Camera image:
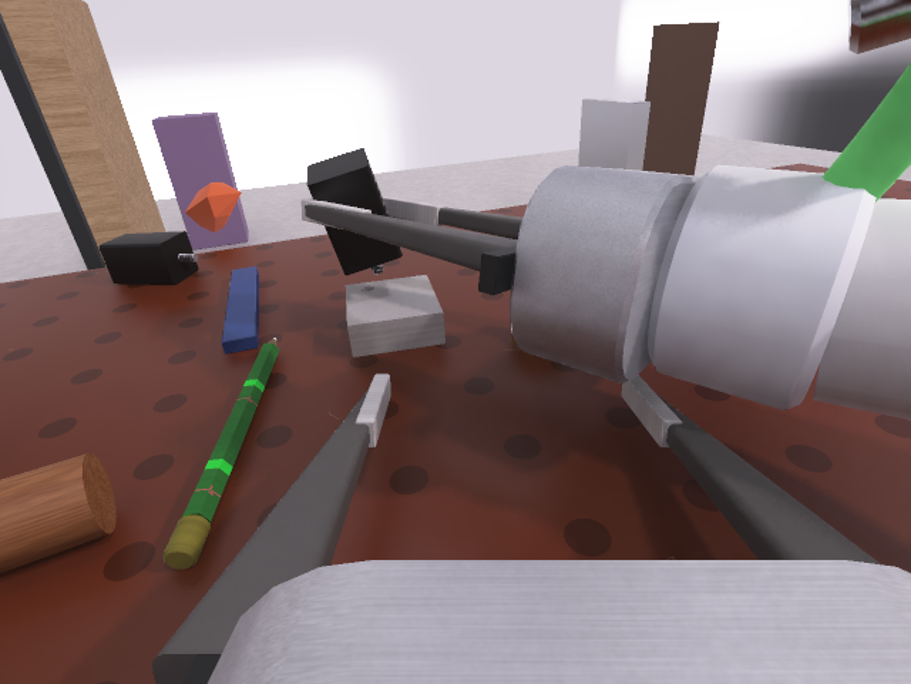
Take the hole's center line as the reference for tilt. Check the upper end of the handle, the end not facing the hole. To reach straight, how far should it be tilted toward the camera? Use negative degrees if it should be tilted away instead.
-8.5°

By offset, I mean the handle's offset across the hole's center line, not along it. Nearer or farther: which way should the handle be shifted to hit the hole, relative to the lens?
Farther

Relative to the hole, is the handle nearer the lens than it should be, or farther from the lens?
Nearer

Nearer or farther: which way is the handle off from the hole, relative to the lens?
Nearer

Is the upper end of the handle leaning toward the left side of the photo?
Yes

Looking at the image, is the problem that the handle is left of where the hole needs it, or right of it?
It's right of it.

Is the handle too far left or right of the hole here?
right

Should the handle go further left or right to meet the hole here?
left
